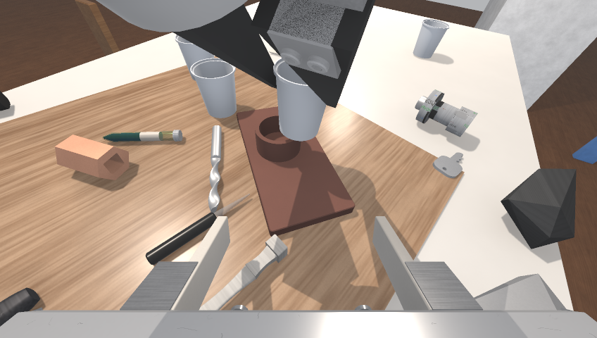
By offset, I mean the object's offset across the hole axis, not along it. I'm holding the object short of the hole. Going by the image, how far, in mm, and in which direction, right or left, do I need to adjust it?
17.0 mm, left
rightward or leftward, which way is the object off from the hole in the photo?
rightward
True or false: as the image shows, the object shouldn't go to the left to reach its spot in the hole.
False
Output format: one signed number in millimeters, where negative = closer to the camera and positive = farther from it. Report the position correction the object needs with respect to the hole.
11.0
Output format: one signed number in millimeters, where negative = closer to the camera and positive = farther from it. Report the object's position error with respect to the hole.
-11.0
